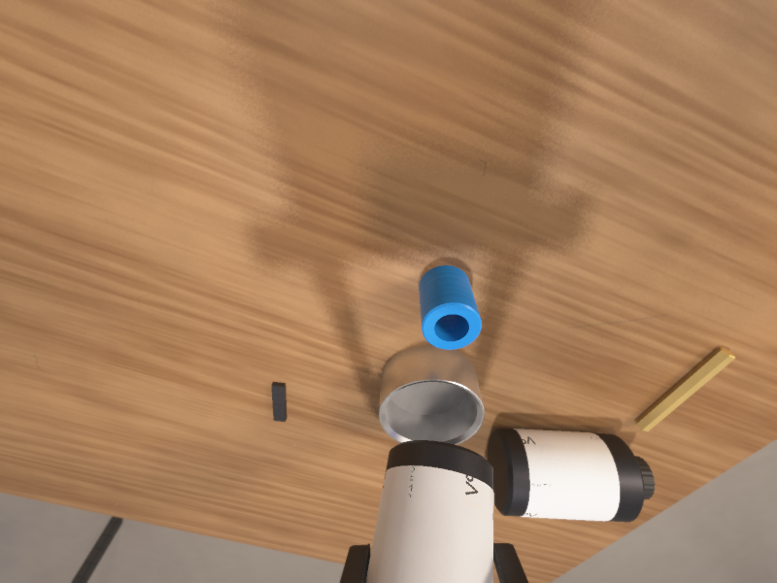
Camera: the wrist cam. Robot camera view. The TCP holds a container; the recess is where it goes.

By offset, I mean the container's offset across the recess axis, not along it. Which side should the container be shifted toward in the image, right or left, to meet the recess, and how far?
Left, 2.4 mm
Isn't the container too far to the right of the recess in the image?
Yes
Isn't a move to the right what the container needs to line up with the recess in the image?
No
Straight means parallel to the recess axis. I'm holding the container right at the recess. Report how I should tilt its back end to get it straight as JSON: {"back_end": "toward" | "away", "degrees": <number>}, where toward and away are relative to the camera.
{"back_end": "toward", "degrees": 15}
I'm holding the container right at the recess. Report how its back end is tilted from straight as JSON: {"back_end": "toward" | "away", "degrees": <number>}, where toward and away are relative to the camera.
{"back_end": "away", "degrees": 15}
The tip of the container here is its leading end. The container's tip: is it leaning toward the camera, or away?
toward
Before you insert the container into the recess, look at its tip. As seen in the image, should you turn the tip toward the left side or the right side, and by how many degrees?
The left side, 11 degrees
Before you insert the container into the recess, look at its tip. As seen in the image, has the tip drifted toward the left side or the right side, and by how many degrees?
The right side, 11 degrees
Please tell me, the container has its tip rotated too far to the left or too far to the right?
Too far to the right.
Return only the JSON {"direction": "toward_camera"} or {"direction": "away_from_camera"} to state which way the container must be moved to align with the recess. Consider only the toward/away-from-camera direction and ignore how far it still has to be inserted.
{"direction": "away_from_camera"}
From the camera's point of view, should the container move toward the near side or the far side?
Toward the far side.
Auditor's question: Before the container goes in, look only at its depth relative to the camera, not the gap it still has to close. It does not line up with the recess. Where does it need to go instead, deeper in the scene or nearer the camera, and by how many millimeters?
Deeper in the scene, 4.6 mm
